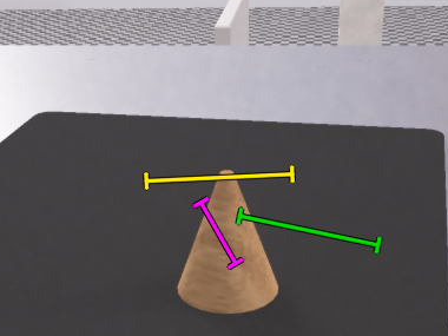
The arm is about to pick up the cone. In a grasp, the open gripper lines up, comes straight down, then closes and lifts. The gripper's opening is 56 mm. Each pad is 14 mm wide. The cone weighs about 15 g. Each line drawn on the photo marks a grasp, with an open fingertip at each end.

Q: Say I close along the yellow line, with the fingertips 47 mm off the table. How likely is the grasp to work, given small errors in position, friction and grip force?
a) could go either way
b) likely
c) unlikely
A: b
